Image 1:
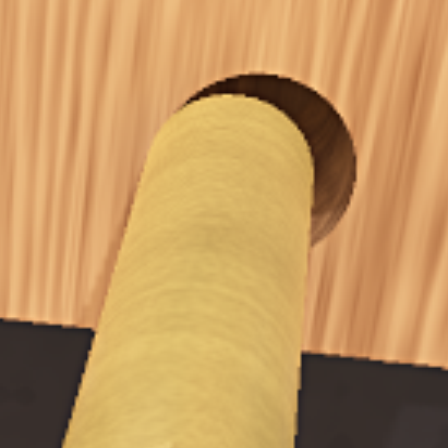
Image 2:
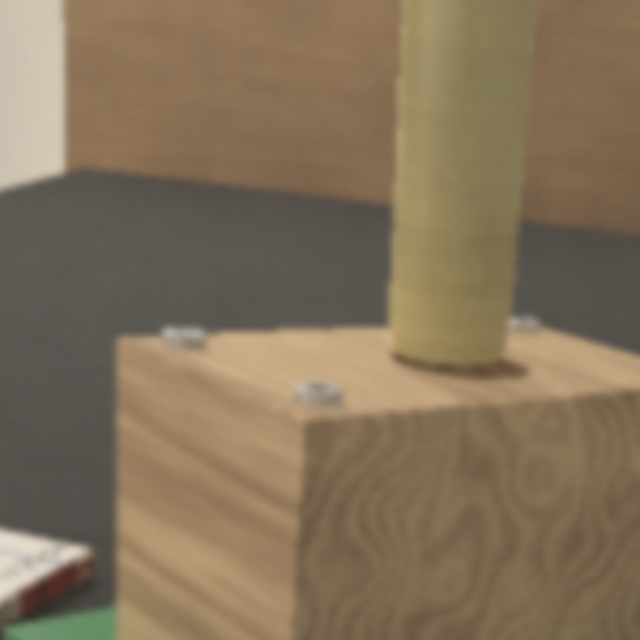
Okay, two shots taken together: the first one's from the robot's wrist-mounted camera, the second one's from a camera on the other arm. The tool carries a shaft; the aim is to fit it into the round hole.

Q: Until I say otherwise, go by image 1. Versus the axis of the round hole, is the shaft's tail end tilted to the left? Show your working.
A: Tip at (229, 176)
30 mm back along its center line: (202, 324)
If it were straight, that would be at (234, 319)
The difference has a component of 31.9 px to the left
At about 13.98 px/mm, that's 31.9 / 13.98 = 2.3 mm
Its tail end leans asin(2.3 / 30) = 4° that way, so its tip points to the right
So: yes
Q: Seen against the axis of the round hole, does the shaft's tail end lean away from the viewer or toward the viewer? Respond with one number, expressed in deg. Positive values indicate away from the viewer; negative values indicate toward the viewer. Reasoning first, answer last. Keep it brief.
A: If it were straight, the shaft would be seen about 20° from end-on
It's seen about 21° from end-on
Its tail end leans 21 - 20 = 1° away from the viewer, so its tip points toward the viewer
So: 1
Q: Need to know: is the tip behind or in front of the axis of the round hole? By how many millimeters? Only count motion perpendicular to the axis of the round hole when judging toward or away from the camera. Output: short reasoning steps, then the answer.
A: Image 1: tip at (229, 176), round hole at (255, 172)
Image 2: tip at (448, 347), round hole at (461, 363)
Let g be the gap along the axis, d the offset away from image 1's camera, and s the offset to the right in image 1
s ≈ -2.3 mm
In image 1 it looks 0.1 mm out along the axis: 0.34 g + 0.94 d + 0.02 s = 0.1
In image 2 it looks 1.7 mm out along the axis: 0.98 g - 0.12 d + 0.16 s = 1.7
Solving: g = 2.0 mm, d = -0.6 mm
So: in front, 0.6 mm
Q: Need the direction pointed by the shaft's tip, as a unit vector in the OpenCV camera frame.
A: [0.11, -0.52, 0.85]
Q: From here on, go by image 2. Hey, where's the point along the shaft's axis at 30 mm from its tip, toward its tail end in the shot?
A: (465, 79)
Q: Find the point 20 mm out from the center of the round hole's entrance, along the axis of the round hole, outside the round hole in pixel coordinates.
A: (479, 192)
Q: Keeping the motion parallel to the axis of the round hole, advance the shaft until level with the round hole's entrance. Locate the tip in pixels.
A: (446, 364)
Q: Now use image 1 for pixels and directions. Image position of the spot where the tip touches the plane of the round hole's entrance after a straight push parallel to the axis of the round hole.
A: (229, 168)
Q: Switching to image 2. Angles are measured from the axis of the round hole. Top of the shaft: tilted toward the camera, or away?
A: Toward
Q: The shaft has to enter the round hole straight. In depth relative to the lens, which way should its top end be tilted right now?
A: Away from the lens
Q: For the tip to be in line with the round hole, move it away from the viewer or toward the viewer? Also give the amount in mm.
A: away, 1.5 mm
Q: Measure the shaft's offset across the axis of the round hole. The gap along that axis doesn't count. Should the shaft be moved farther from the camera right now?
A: Yes
